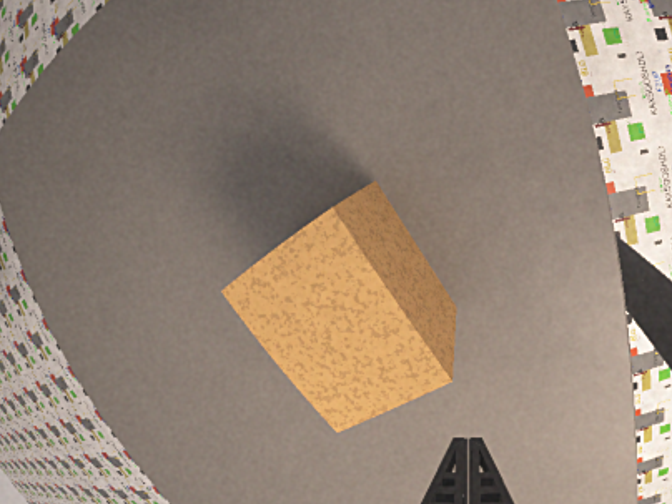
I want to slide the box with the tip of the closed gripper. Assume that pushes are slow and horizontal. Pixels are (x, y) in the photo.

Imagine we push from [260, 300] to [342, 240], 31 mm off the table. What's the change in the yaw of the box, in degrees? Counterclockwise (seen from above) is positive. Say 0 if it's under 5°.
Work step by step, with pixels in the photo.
In the photo, it goes mostly right.
The center of mass is at [353, 300]. Projected to the push's height, it's at [358, 292].
The push's line passes above the center of mass.
Pushing right, above the center of mass, turns it clockwise.
Answer: -48
